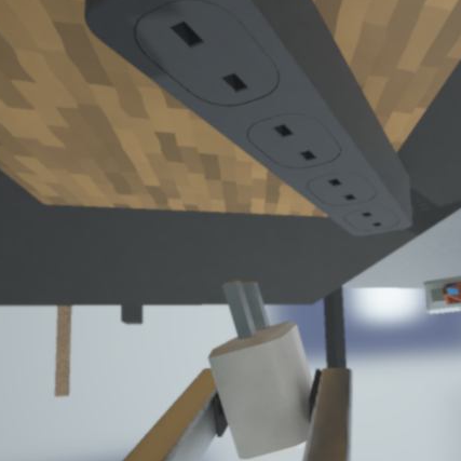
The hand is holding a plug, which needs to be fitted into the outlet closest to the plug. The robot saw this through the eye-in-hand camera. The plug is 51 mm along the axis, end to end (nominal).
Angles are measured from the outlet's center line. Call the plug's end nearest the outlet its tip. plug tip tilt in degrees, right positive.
-15

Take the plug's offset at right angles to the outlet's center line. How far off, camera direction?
9 mm too far from the camera.

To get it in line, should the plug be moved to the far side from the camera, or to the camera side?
To the camera side, 9 mm.

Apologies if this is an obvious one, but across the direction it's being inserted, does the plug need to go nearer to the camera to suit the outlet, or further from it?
nearer

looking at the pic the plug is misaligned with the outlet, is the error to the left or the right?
to the right

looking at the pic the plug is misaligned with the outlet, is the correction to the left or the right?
to the left

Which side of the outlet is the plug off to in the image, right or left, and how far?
Right, 7 mm

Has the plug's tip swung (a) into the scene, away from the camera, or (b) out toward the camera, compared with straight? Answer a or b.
b

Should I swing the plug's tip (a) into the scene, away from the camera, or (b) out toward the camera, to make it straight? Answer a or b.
a

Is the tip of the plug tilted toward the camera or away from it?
toward
